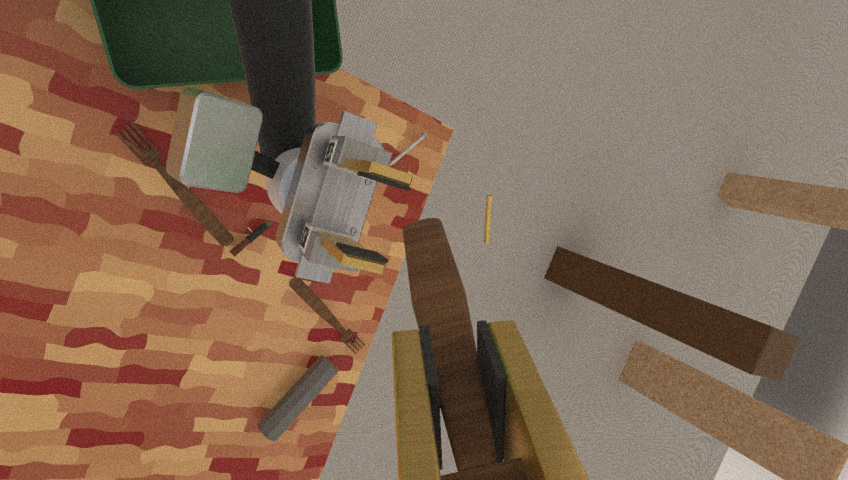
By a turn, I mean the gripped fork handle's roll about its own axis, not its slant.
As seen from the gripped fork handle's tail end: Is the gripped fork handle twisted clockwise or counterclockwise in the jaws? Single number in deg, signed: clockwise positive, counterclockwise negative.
-9
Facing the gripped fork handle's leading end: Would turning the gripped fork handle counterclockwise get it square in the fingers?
Yes
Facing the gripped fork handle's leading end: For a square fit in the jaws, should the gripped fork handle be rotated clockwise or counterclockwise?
Counterclockwise
